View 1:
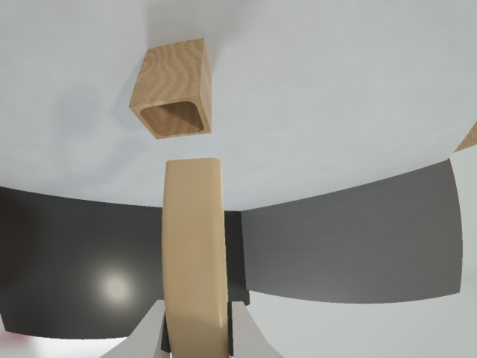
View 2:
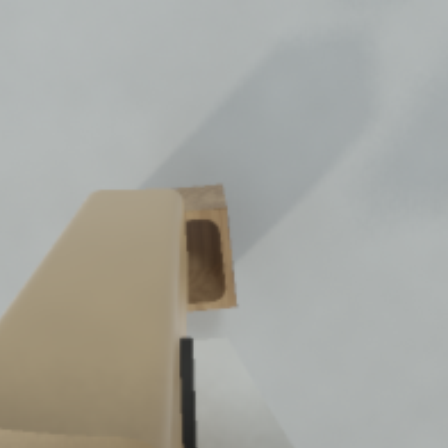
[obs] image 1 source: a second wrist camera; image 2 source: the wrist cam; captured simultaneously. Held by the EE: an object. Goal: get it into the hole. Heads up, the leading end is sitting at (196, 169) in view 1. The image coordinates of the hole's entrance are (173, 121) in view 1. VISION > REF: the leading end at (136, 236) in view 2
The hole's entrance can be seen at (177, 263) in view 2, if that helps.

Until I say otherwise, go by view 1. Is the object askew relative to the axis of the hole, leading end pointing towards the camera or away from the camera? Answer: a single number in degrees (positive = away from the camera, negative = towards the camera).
+3.6
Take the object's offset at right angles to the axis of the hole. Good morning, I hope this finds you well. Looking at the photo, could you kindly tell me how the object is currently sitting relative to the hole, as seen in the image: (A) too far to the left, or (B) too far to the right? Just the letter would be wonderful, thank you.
B
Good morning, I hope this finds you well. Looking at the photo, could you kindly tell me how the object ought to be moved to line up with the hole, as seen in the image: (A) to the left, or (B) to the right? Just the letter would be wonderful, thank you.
A
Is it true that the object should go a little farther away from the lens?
No
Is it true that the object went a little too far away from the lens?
Yes
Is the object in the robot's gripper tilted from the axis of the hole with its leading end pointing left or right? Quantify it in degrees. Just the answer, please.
2.0° right
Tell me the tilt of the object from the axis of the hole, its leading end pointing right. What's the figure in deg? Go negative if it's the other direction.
+2.0
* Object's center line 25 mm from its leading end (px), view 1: (195, 217)
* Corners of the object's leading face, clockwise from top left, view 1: (163, 160), (219, 157), (223, 177), (178, 179)
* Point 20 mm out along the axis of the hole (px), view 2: (174, 284)
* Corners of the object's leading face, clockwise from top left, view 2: (83, 190), (182, 187), (188, 278), (92, 280)
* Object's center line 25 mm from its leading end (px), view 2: (126, 268)
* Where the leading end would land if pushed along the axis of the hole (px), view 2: (144, 218)
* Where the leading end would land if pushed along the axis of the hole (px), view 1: (196, 133)
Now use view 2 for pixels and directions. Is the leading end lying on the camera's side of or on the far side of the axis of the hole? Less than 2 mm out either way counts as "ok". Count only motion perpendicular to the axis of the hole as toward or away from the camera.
Camera's side
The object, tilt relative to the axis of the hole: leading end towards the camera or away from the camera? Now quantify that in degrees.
3.5° towards
